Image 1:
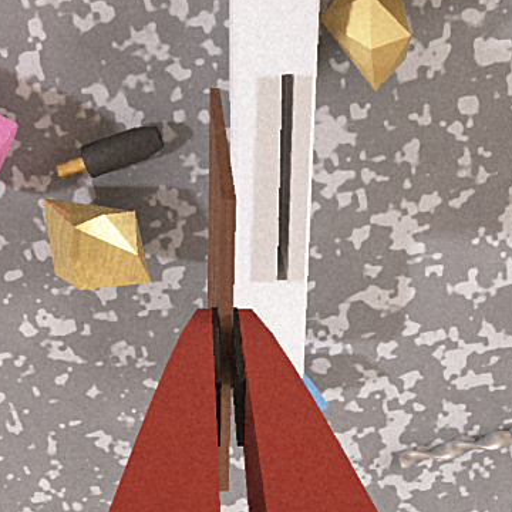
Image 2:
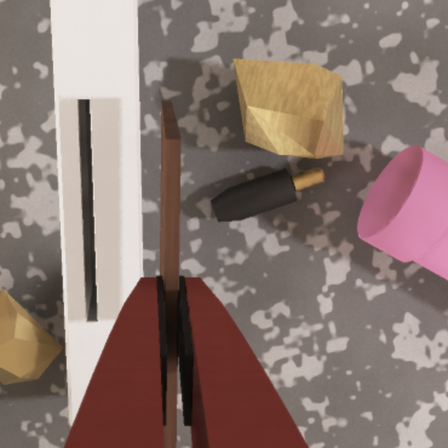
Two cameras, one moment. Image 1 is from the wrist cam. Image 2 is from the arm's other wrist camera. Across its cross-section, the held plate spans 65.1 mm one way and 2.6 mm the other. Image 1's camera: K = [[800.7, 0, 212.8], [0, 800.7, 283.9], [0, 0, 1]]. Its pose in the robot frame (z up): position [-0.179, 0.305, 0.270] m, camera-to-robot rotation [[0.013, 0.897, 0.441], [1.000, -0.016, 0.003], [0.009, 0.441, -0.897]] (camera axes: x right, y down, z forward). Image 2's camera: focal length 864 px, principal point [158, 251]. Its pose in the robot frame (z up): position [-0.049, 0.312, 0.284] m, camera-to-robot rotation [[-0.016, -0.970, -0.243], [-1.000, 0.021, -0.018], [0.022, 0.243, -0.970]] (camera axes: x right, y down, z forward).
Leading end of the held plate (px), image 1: [213, 199]
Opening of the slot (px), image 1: [284, 183]
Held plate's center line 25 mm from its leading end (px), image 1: [215, 232]
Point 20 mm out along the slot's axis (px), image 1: [291, 206]
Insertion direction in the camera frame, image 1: [-0.01, -0.44, 0.90]
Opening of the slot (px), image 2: [88, 214]
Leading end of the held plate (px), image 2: [164, 218]
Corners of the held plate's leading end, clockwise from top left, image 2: [161, 100], [171, 100], [168, 329], [159, 328]
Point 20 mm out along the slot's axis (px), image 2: [83, 229]
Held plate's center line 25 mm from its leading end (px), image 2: [166, 239]
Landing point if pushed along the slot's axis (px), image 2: [163, 210]
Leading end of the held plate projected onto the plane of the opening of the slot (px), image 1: [212, 186]

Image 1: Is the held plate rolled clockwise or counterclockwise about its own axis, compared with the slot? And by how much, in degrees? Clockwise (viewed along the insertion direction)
1° clockwise

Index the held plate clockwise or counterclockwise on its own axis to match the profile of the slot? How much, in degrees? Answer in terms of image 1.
1° counterclockwise

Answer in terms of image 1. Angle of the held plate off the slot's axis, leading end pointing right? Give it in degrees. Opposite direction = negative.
-1

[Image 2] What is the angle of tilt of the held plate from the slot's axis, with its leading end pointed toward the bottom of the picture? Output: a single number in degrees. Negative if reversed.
0
